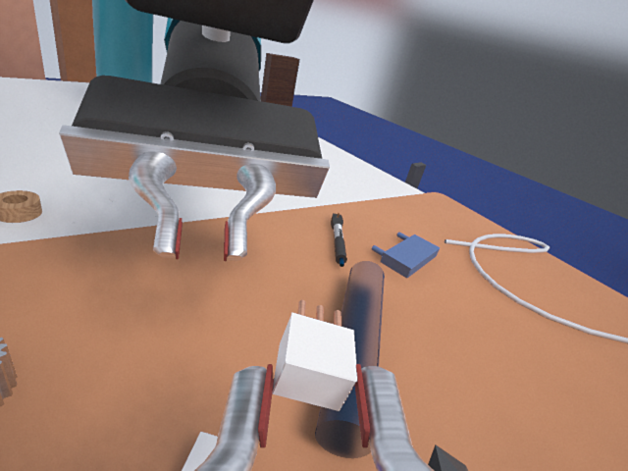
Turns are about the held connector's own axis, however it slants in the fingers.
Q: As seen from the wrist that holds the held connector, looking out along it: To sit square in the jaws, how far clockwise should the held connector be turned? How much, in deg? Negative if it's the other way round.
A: -19
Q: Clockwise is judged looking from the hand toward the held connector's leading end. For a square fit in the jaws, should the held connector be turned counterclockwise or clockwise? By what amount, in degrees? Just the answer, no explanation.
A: Counterclockwise, 19°
